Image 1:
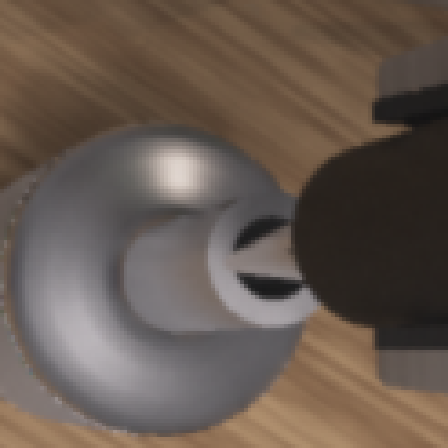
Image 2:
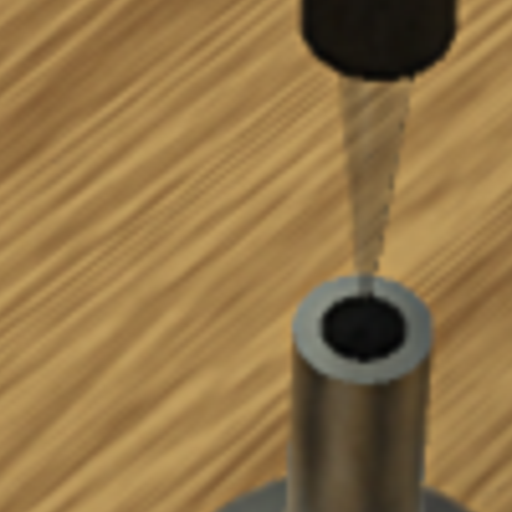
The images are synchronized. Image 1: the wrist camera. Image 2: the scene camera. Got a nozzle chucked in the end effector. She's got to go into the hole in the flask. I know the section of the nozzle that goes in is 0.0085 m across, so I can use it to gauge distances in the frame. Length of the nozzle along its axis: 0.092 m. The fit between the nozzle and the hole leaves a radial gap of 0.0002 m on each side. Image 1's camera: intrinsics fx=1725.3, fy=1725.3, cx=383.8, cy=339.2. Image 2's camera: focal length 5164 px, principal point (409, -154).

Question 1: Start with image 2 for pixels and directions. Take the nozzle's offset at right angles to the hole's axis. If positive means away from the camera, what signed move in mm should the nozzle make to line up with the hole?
-5 mm

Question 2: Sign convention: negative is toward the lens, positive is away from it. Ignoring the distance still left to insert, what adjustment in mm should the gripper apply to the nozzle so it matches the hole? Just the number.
-5

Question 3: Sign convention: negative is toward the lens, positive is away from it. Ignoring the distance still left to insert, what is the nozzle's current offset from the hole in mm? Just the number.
5
